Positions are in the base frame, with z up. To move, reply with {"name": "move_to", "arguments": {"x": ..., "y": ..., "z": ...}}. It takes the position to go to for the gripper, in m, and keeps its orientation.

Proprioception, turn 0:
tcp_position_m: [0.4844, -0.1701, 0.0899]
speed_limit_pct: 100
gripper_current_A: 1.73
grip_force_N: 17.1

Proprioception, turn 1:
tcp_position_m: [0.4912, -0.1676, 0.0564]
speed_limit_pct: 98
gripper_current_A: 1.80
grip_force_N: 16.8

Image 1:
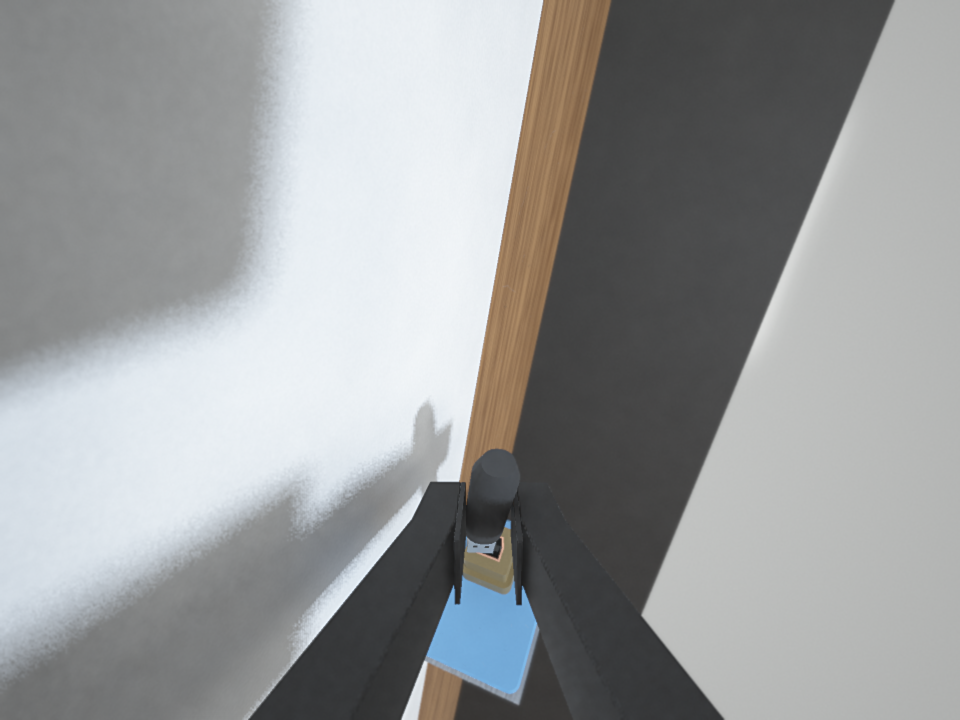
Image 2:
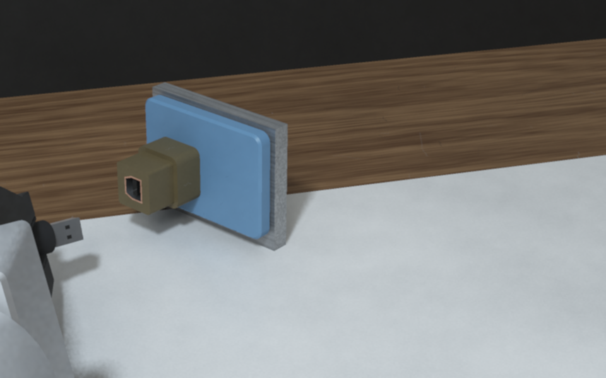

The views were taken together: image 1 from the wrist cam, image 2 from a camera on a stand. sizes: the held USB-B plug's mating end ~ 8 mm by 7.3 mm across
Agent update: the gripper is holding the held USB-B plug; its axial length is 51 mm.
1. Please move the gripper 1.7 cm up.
{"name": "move_to", "arguments": {"x": 0.4912, "y": -0.1676, "z": 0.0734}}
